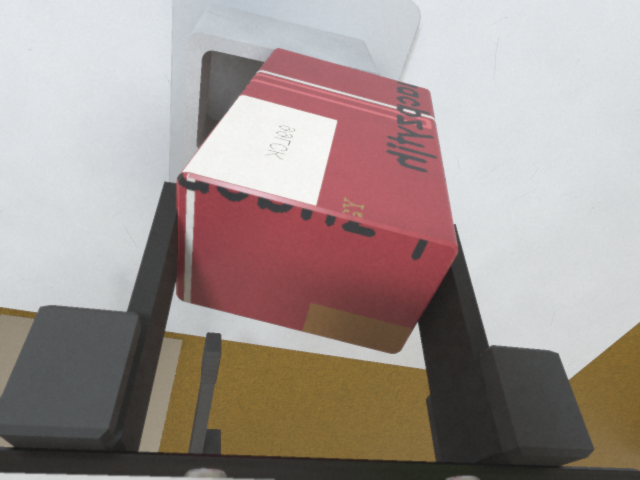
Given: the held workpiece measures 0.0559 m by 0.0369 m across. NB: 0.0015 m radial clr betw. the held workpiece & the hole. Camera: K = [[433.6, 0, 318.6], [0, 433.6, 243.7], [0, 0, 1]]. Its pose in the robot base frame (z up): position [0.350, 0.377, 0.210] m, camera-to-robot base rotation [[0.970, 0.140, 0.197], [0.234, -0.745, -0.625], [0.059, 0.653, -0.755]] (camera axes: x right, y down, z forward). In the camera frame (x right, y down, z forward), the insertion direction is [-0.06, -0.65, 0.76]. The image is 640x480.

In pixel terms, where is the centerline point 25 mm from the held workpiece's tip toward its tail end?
(332, 149)
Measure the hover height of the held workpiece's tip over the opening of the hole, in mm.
6.6
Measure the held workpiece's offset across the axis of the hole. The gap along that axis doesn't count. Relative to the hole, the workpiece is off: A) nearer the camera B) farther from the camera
A
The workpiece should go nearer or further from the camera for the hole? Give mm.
Further, 1.3 mm.
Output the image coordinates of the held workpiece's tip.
(340, 118)
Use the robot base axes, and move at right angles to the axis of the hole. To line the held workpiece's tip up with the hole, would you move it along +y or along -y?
-y
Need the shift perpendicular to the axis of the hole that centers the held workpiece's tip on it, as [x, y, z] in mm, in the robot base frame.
[-21.5, -8.3, 0.0]
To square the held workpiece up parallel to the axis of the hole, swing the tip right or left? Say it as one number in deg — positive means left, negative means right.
11.0
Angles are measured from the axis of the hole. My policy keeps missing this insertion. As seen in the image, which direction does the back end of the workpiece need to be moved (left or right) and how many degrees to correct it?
Right, 11.0 degrees
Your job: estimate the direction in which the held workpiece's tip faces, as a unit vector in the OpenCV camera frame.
[0.13, -0.63, 0.77]
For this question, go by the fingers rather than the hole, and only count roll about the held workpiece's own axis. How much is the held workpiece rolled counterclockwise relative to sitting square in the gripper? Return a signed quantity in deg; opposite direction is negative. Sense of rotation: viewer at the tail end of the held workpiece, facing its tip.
0.1
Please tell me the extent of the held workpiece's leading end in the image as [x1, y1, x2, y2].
[261, 48, 430, 178]
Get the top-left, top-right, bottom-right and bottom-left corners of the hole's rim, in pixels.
(202, 48), (368, 85), (339, 177), (195, 151)
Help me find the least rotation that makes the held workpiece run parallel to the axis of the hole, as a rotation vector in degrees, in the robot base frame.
[-1, 11, 0]
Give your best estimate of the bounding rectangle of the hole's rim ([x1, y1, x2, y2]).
[195, 48, 368, 177]
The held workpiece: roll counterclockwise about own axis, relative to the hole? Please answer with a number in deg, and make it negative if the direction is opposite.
1.0
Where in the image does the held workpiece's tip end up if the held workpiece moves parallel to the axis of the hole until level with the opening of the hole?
(338, 110)
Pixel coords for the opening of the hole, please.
(278, 119)
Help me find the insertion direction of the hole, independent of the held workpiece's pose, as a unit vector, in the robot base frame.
[0.00, 0.00, -1.00]
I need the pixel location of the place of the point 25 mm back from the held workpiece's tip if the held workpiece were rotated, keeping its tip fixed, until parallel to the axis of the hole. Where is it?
(347, 151)
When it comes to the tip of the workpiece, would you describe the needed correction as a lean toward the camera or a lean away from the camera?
Toward
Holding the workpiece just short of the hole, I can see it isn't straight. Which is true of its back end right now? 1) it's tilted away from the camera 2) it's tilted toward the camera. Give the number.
2
